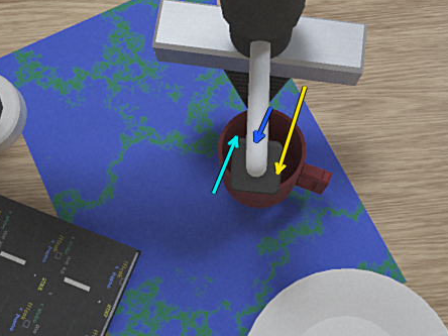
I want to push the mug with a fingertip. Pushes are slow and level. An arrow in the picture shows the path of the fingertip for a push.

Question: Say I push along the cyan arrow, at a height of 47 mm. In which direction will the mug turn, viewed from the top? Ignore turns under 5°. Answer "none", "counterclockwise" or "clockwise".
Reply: clockwise
